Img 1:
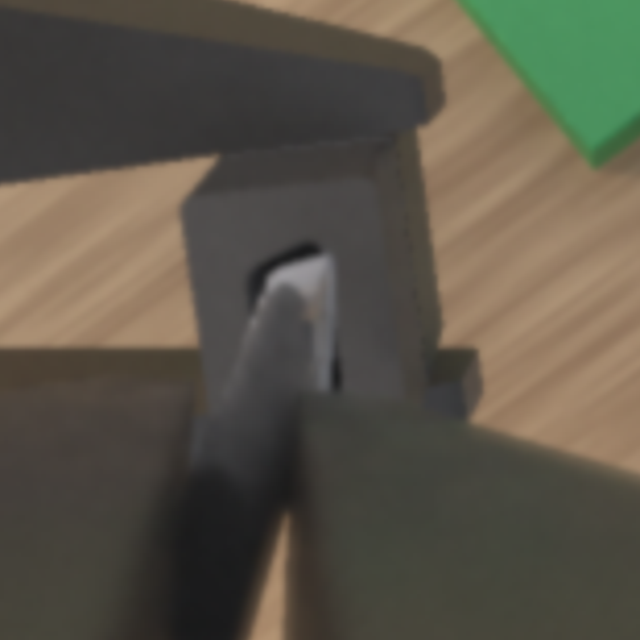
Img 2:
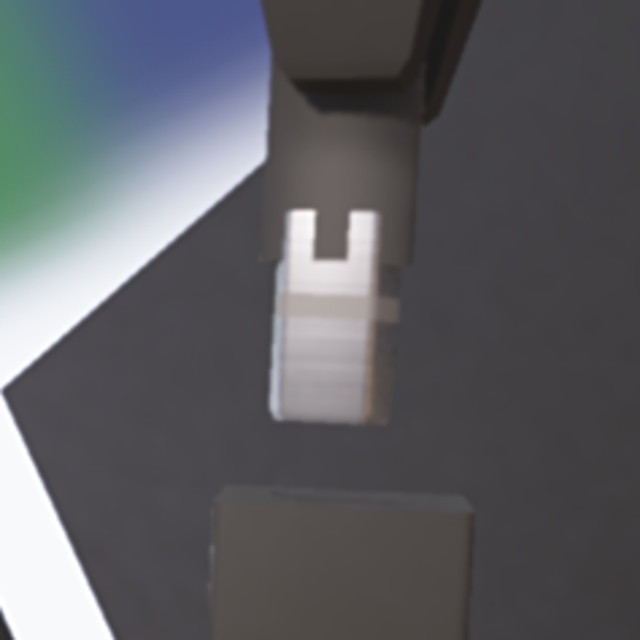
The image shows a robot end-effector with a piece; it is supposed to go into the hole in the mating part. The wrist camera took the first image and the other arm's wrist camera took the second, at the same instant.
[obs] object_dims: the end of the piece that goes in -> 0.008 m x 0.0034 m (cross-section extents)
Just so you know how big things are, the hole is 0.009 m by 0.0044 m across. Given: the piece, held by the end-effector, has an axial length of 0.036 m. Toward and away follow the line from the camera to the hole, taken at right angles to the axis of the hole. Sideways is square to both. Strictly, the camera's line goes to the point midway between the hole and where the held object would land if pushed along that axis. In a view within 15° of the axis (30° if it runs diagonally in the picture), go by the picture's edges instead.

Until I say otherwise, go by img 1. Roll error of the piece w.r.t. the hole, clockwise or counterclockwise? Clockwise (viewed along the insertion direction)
Clockwise
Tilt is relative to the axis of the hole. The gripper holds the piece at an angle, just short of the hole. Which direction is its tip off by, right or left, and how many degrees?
Left, 2 degrees
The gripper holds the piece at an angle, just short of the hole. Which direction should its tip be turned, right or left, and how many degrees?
Right, 2 degrees
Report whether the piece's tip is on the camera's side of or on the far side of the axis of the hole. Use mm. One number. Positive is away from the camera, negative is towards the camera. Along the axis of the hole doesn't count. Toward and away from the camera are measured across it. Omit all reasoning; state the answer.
-1.8
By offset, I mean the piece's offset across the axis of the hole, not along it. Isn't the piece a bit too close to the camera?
Yes
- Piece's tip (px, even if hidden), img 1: (302, 323)
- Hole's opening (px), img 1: (294, 326)
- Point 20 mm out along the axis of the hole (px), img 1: (236, 441)
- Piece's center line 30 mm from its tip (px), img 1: (229, 528)
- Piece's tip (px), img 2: (325, 422)
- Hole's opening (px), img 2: (343, 498)
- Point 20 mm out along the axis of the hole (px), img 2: (358, 172)
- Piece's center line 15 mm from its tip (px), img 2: (339, 180)
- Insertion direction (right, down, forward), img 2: [-0.04, 0.99, 0.12]
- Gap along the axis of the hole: 4.7 mm
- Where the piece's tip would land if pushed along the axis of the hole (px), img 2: (322, 495)
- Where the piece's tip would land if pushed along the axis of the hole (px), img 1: (313, 300)
